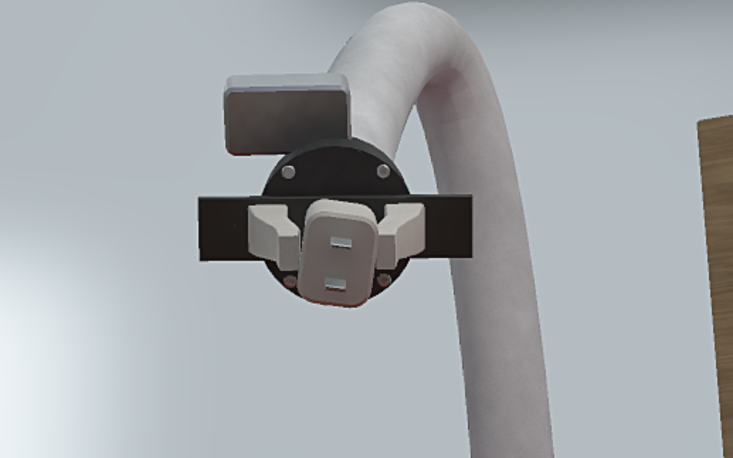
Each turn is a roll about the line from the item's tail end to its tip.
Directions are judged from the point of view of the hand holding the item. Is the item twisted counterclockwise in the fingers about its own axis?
Yes

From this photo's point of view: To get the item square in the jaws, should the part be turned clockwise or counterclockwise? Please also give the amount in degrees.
Counterclockwise, 8.6°

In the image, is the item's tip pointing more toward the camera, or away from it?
Toward

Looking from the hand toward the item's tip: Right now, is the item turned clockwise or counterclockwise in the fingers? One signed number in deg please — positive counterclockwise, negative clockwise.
8.6
